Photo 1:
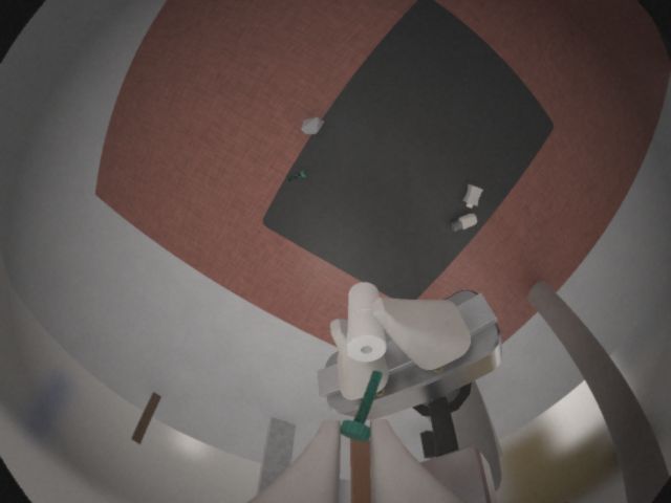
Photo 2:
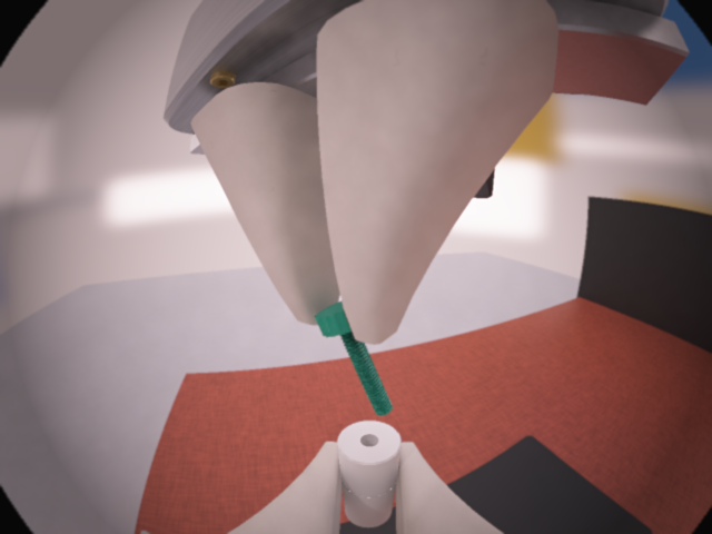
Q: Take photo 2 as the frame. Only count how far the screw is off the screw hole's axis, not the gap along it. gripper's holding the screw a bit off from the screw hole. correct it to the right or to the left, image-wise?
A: to the left

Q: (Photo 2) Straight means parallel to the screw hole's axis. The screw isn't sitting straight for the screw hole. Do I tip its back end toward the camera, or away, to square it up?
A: Toward

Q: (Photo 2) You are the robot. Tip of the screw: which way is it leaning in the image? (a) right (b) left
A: a

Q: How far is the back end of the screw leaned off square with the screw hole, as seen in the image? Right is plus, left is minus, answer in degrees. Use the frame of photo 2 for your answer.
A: -21°

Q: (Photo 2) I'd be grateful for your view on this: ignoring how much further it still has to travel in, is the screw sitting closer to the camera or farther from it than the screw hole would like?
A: closer

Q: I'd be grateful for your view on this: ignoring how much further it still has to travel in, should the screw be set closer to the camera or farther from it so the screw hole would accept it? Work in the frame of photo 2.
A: farther
